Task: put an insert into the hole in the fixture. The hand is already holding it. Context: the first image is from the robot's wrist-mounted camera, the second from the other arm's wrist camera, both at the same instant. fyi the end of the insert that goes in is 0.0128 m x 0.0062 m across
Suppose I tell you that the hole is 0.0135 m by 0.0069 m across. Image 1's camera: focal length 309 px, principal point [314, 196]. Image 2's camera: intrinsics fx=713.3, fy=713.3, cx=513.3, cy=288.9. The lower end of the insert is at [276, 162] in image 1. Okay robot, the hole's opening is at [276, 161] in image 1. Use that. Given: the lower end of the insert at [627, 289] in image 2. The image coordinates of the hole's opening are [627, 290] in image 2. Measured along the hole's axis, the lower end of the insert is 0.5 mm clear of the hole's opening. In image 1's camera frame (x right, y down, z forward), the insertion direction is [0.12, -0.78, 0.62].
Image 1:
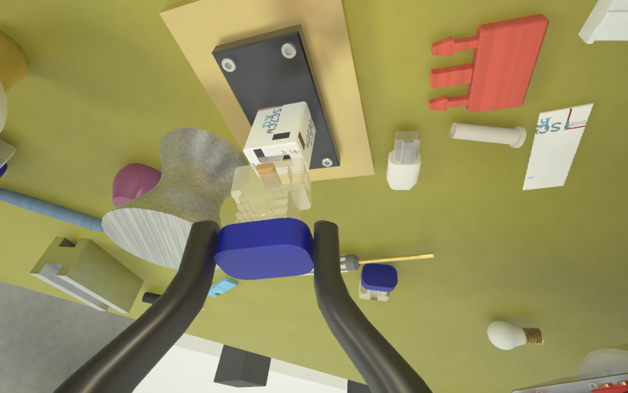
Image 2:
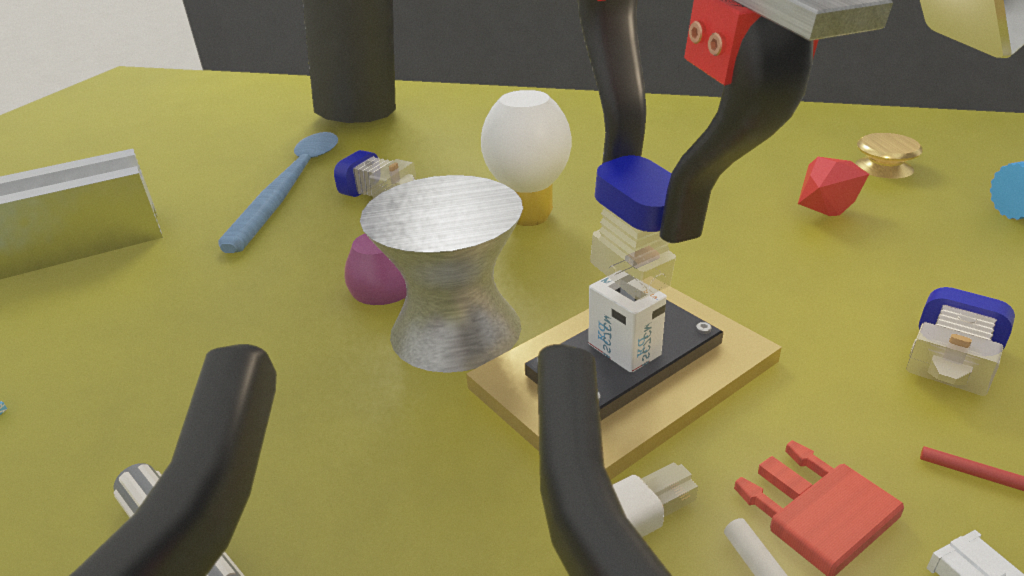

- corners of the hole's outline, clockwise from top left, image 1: [258, 157], [288, 153], [294, 165], [264, 169]
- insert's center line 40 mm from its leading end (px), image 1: [266, 247]
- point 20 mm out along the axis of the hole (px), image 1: [266, 199]
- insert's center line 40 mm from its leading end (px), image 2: [640, 195]
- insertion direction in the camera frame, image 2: [0.05, 0.83, 0.56]
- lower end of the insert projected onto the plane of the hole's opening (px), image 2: [627, 290]
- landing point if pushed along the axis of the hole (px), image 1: [276, 161]
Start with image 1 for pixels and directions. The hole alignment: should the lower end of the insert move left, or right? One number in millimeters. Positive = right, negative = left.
0.0
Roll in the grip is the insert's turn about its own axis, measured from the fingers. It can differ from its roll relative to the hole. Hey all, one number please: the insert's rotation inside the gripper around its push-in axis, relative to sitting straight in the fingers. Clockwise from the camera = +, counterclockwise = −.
-11.8°
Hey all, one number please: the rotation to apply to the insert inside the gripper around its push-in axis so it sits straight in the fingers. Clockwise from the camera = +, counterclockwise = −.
11.8°
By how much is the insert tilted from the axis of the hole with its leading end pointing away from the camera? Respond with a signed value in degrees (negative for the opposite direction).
2.8
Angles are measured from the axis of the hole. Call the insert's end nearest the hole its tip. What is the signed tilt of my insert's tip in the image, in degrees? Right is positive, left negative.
-6.1°
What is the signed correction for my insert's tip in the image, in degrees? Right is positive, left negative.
6.1°
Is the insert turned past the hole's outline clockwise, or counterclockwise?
clockwise
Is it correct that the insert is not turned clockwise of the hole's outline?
No
